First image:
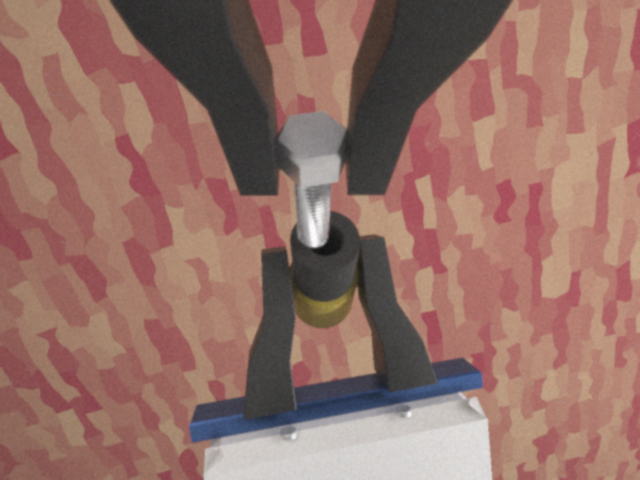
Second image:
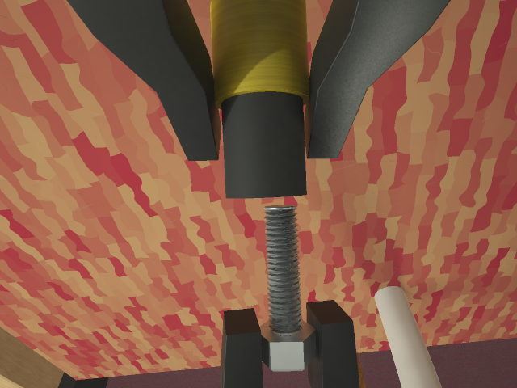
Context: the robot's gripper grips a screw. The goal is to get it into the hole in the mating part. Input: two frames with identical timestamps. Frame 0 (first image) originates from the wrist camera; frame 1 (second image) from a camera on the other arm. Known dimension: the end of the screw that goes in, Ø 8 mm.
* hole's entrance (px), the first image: [325, 239]
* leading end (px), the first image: [312, 234]
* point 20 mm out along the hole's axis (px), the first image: [327, 194]
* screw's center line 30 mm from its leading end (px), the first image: [312, 156]
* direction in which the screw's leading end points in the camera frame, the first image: [-0.01, 0.49, 0.87]
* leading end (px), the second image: [280, 205]
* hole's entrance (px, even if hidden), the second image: [266, 196]
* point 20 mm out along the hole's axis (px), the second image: [270, 281]
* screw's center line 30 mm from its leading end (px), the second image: [285, 332]
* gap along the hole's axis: 2 mm
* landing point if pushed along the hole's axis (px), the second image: [279, 195]
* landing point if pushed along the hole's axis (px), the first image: [312, 239]

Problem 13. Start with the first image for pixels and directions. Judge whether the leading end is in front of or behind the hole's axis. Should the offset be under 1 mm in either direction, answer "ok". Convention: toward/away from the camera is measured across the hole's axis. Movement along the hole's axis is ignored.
ok

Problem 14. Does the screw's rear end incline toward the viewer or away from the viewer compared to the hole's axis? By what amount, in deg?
0°

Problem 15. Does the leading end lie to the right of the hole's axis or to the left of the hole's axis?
left

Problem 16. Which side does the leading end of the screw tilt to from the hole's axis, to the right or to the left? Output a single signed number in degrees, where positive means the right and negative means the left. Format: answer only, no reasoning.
0

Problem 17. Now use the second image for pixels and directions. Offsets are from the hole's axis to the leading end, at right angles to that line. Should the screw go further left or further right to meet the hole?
left

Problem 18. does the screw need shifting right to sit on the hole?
no
